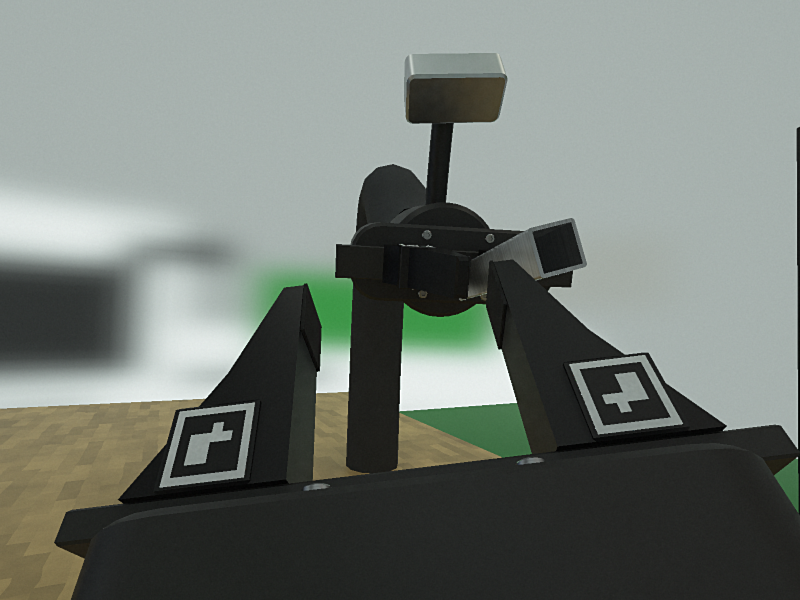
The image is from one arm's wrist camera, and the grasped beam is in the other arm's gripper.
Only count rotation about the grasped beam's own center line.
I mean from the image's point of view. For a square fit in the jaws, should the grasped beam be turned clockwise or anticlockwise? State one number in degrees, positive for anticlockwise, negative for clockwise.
-16.6

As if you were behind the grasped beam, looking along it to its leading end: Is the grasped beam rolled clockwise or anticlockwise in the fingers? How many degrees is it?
Clockwise, 16.6°

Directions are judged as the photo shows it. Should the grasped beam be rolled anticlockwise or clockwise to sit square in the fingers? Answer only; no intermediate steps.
Clockwise

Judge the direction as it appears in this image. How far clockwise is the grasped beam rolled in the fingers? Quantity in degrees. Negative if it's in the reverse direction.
-16.6
